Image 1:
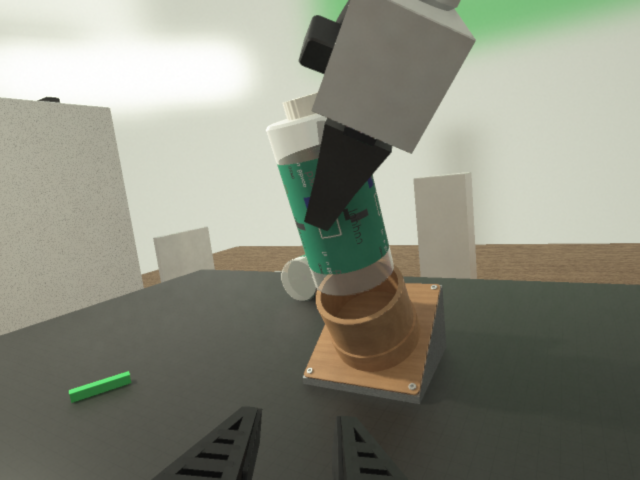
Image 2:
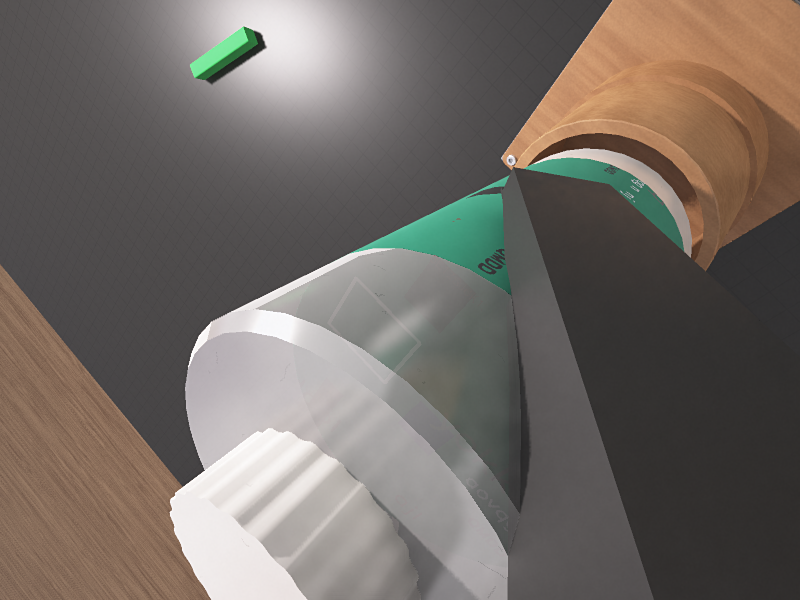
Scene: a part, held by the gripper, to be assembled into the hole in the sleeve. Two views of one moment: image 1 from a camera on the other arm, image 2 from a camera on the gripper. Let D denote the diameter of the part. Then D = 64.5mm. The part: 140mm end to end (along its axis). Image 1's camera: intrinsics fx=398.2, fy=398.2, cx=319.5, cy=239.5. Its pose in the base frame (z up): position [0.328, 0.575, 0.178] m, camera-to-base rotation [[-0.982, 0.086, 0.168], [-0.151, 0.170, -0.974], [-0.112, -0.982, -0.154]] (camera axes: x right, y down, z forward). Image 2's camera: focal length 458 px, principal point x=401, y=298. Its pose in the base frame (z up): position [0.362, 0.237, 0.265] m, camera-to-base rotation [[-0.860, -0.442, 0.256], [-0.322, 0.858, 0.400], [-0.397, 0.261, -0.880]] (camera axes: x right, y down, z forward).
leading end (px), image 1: x=354, y=275
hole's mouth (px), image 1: x=358, y=288
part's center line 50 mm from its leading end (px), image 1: x=338, y=218
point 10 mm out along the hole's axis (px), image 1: x=354, y=279
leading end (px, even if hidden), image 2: x=581, y=245
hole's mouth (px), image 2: x=596, y=224
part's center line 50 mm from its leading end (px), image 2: x=528, y=303
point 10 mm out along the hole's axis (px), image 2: x=585, y=238
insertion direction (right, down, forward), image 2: [0.64, -0.55, 0.54]
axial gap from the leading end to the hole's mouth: 14 mm
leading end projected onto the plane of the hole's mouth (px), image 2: x=598, y=225
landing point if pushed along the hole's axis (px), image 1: x=359, y=287
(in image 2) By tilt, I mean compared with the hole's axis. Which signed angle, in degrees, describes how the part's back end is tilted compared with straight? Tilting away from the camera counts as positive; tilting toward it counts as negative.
-15°
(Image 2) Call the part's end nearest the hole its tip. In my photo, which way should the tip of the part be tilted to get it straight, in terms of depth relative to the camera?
Toward the camera
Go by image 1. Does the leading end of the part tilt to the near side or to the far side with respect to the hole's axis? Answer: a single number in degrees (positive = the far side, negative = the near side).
-14
